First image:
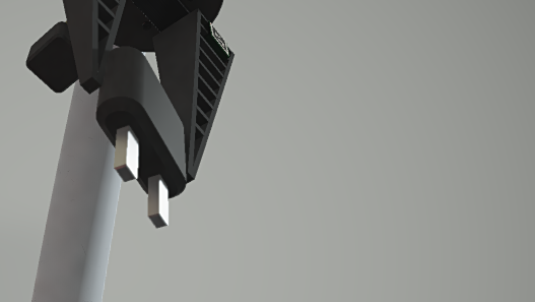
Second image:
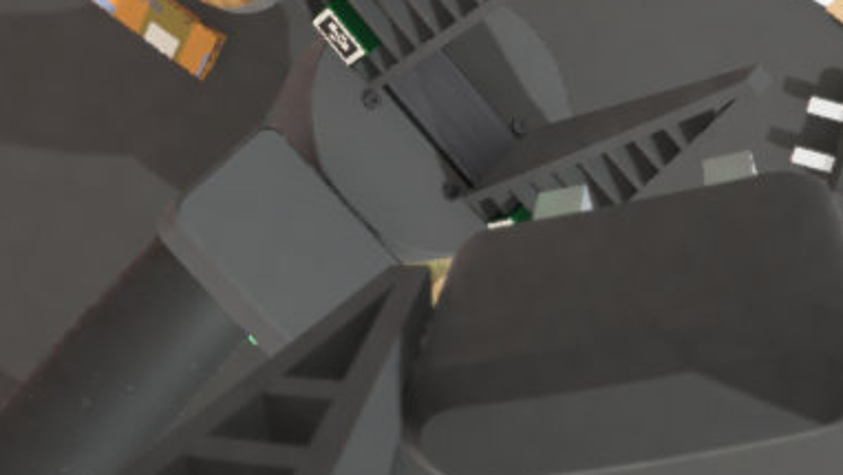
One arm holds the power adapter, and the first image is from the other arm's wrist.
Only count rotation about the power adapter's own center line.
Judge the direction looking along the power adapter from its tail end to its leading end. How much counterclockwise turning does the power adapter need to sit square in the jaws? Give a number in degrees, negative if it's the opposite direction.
-13

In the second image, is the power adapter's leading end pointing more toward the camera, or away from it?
away
